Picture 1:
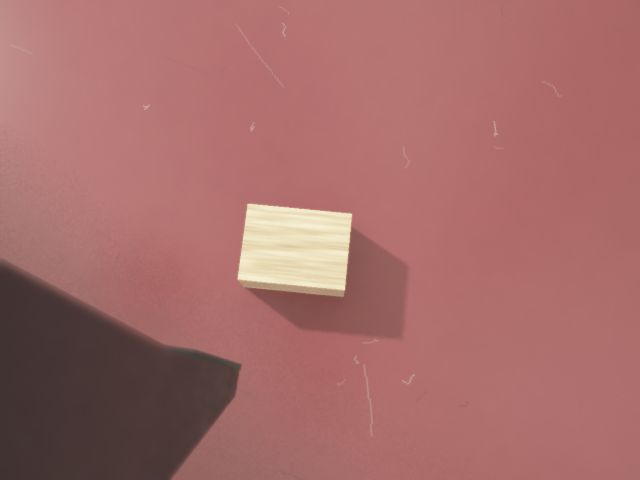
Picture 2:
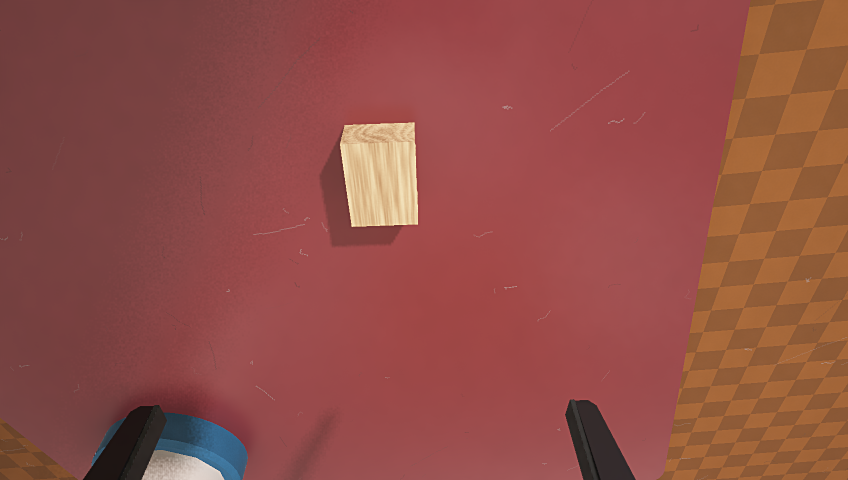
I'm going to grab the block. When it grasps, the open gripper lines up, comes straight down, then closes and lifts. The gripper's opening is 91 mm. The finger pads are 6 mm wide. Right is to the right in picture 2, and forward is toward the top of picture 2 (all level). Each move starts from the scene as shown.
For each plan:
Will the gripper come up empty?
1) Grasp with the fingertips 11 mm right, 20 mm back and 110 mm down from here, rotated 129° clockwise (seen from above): Yes
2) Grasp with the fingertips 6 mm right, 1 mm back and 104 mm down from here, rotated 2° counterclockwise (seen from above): No
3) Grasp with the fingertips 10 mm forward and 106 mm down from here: No
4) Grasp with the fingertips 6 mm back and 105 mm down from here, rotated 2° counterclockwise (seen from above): No
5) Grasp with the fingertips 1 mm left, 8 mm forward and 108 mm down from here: No
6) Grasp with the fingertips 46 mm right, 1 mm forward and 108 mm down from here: Yes
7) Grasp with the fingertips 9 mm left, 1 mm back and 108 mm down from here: No
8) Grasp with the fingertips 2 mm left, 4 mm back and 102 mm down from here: No
